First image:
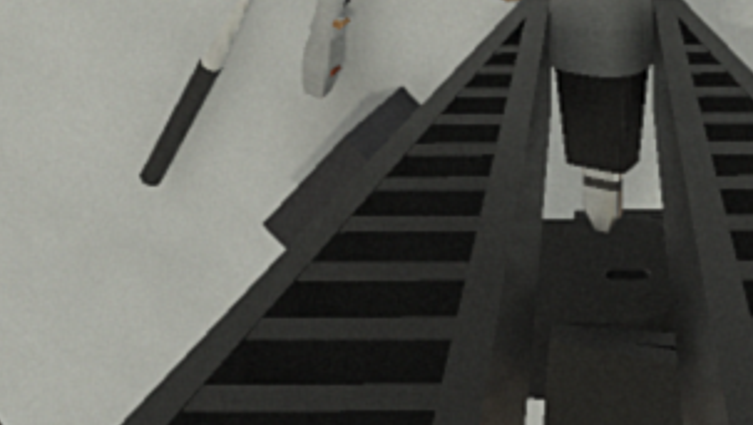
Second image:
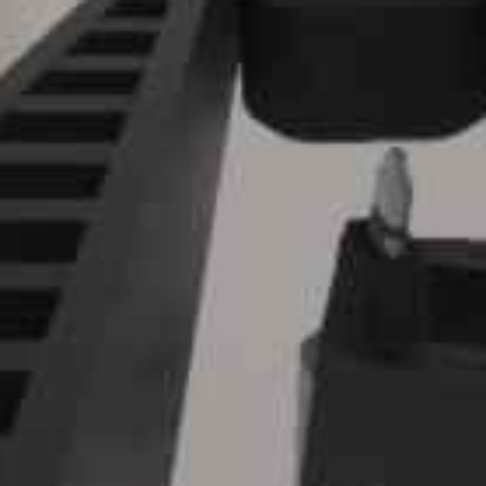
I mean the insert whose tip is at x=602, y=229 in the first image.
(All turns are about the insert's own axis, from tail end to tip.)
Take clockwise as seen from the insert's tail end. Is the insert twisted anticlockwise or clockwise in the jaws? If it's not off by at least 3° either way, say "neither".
Clockwise

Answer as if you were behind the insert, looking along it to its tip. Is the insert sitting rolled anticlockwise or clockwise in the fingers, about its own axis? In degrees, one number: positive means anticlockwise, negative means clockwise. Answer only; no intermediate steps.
-26.8

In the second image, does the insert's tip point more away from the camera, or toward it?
Toward
